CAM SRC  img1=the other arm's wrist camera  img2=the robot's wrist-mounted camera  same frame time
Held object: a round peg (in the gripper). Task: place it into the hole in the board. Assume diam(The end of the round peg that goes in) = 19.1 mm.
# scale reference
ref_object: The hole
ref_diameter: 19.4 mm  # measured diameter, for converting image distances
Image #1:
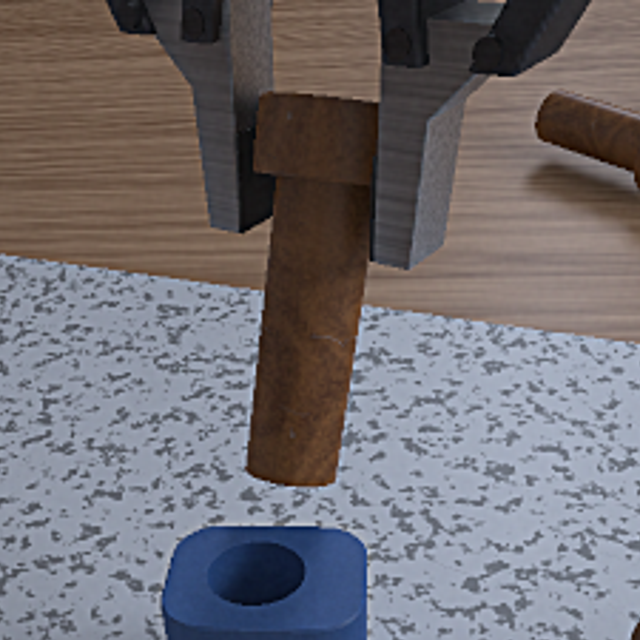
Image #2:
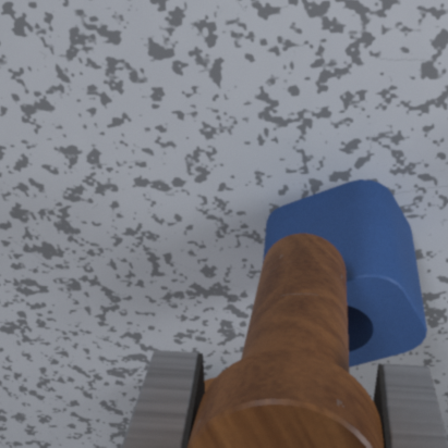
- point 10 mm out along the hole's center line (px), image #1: (252, 531)
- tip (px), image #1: (290, 473)
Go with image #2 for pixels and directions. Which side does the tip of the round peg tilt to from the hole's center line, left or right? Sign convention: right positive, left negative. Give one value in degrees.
1
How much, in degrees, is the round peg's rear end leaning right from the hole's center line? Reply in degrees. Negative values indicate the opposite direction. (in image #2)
-1
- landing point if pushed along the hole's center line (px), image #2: (304, 257)
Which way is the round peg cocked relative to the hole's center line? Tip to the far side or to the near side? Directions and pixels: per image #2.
far side
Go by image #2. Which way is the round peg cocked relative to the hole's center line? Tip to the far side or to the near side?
far side
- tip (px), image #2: (303, 272)
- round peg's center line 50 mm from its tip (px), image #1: (324, 212)
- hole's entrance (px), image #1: (256, 572)
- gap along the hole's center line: 4.7 mm
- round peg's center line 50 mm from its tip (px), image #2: (290, 409)
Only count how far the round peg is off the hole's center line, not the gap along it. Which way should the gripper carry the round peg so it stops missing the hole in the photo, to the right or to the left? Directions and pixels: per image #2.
It should carry it to the right.
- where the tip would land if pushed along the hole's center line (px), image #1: (291, 492)
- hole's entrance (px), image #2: (334, 329)
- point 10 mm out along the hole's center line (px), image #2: (335, 362)
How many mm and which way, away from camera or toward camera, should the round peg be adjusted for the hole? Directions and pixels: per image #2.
25.8 mm away from the camera.
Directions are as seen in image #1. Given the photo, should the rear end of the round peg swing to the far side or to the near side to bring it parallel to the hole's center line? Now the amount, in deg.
near side, 19 degrees
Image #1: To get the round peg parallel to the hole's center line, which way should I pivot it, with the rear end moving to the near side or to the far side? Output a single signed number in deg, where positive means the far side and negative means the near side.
-19
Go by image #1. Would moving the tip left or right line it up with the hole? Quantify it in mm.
left, 8.4 mm
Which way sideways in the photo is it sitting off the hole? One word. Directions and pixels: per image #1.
right
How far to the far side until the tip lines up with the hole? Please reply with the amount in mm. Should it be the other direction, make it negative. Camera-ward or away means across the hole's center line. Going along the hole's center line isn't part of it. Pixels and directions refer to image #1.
-25.5
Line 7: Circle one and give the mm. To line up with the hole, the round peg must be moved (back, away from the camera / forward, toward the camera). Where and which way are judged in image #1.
Forward, toward the camera, 25.5 mm
